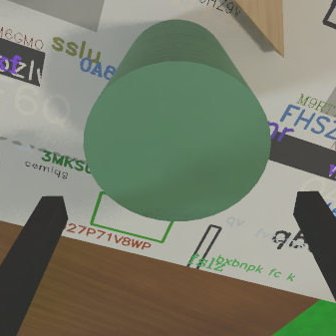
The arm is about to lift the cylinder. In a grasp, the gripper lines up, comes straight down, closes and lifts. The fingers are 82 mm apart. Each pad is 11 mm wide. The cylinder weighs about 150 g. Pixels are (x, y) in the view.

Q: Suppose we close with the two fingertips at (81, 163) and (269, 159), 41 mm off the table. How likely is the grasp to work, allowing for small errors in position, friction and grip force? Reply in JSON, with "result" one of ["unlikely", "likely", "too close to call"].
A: {"result": "unlikely"}
